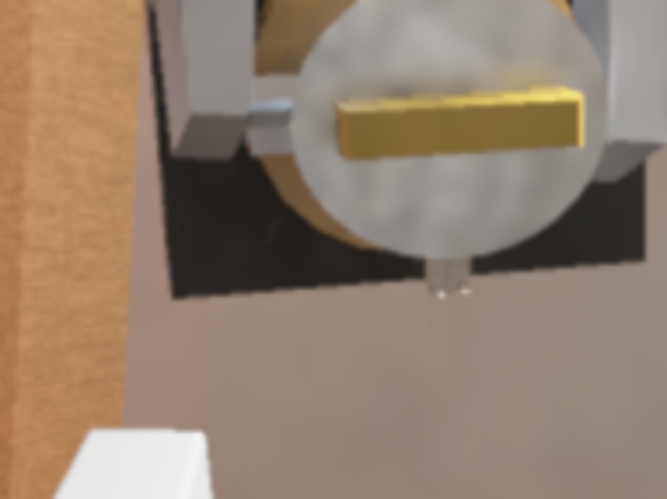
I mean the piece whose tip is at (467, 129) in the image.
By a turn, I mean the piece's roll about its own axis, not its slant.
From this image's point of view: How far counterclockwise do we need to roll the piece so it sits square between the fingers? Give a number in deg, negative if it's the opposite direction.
-8

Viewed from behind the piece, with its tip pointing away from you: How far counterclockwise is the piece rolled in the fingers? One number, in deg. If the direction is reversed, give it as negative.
-8

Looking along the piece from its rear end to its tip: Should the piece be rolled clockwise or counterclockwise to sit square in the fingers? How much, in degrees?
counterclockwise, 8 degrees

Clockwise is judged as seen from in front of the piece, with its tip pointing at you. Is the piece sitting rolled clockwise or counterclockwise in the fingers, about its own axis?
counterclockwise
